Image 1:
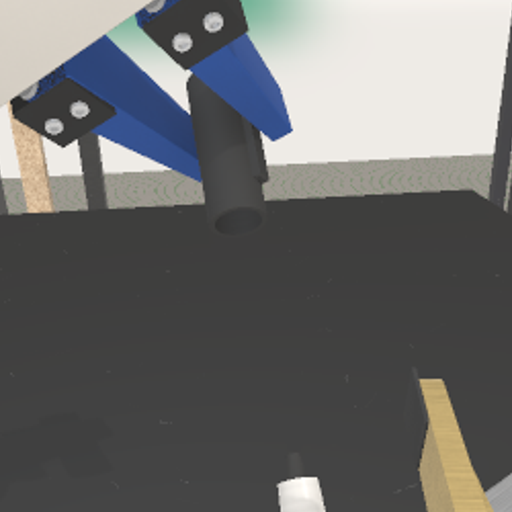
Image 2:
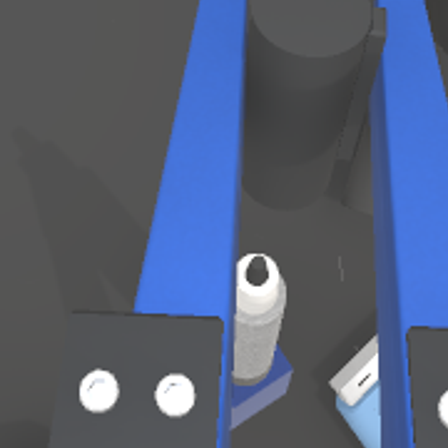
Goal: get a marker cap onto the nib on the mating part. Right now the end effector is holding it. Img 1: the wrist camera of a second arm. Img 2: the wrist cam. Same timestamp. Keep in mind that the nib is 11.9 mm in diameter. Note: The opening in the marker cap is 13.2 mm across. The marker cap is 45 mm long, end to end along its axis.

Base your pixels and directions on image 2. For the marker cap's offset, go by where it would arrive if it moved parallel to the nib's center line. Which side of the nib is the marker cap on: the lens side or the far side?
the lens side

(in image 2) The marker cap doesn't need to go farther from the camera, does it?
Yes, it does.

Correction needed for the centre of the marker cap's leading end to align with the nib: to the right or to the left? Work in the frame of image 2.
left

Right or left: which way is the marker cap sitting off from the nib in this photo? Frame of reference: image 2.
right

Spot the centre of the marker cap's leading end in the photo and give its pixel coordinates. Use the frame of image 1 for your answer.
(238, 222)

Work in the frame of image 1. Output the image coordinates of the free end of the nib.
(292, 454)

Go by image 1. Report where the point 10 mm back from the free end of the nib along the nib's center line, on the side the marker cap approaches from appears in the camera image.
(286, 418)

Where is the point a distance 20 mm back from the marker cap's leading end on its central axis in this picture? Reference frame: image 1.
(227, 159)

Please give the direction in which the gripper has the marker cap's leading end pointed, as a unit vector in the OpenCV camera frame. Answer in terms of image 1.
[0.17, 0.96, -0.23]

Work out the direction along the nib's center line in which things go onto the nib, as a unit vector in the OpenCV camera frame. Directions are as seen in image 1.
[0.17, 0.96, -0.23]

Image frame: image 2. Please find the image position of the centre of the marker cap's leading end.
(283, 168)

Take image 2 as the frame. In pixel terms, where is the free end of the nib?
(258, 262)

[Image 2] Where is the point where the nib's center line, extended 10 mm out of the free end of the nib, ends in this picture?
(261, 245)

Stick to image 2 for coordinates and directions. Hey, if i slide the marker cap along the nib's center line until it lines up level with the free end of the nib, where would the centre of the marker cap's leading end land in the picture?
(260, 303)

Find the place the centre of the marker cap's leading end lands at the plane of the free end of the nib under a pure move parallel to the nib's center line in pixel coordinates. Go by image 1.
(278, 449)
